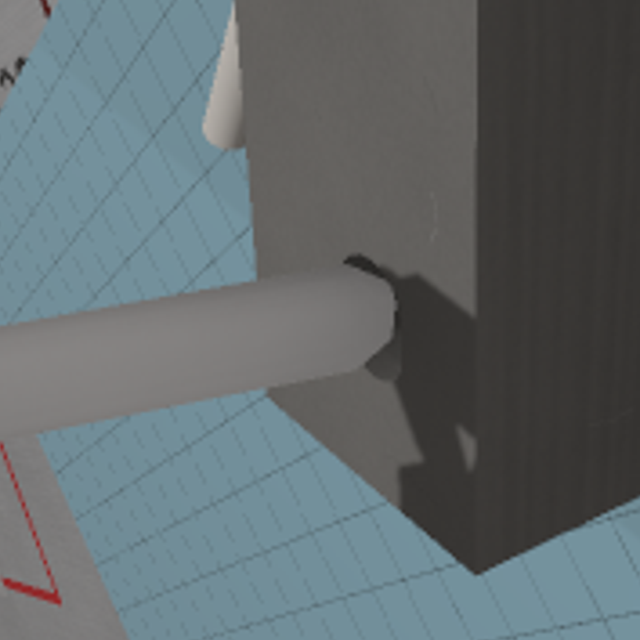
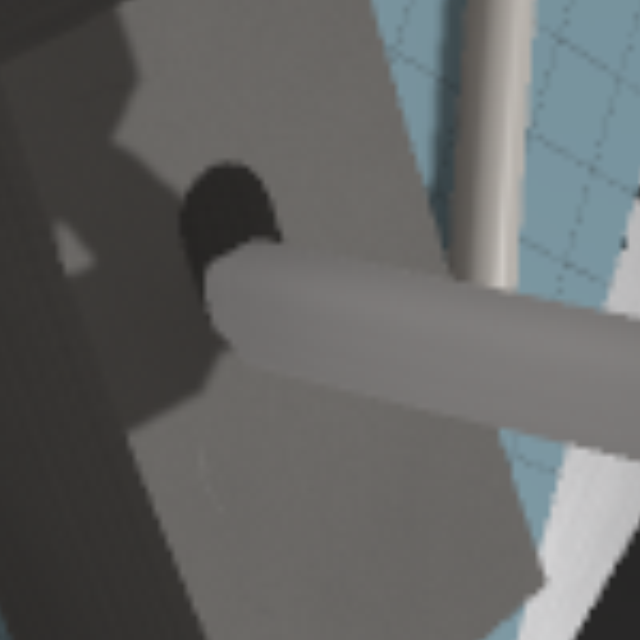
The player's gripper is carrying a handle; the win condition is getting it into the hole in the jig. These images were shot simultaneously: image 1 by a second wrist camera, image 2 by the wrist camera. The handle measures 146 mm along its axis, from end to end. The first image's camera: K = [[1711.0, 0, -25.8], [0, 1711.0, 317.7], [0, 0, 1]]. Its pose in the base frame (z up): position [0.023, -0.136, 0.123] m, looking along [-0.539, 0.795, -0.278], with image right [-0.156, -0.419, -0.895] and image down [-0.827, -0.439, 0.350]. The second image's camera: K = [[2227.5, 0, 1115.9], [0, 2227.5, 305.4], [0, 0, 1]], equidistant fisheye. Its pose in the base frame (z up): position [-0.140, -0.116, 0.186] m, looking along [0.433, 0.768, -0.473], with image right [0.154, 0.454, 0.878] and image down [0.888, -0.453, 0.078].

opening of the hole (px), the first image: (371, 318)
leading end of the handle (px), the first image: (383, 311)
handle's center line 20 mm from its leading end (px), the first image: (203, 345)
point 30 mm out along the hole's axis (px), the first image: (119, 424)
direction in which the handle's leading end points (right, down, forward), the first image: [0.95, -0.17, 0.27]
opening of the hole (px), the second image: (235, 246)
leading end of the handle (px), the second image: (224, 295)
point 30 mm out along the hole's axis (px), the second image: (481, 270)
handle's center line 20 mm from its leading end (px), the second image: (407, 338)
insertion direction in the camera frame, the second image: [-0.88, -0.08, 0.47]
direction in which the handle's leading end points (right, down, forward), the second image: [-0.93, -0.17, 0.32]
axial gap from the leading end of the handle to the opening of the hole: 0.8 mm
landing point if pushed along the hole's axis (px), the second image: (218, 295)
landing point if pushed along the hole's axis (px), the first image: (389, 308)
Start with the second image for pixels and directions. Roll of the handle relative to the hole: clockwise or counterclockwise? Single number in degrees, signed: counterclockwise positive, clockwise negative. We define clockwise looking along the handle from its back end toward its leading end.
2
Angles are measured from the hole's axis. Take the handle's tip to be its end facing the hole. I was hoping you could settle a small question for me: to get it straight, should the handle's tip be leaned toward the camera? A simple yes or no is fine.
No
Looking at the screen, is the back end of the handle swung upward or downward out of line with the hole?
downward
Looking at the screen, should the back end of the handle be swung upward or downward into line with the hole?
upward
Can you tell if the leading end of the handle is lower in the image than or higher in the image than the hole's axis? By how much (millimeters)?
4.2 mm lower
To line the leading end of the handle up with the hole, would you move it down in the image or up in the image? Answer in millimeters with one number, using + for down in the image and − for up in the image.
-4.2
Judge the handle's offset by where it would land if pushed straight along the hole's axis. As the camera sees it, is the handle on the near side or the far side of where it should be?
the near side
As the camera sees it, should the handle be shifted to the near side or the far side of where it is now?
the far side
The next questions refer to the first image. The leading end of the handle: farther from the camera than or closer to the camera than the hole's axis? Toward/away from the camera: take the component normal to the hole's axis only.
closer
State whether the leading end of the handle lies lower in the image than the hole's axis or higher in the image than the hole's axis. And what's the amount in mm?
0.2 mm higher
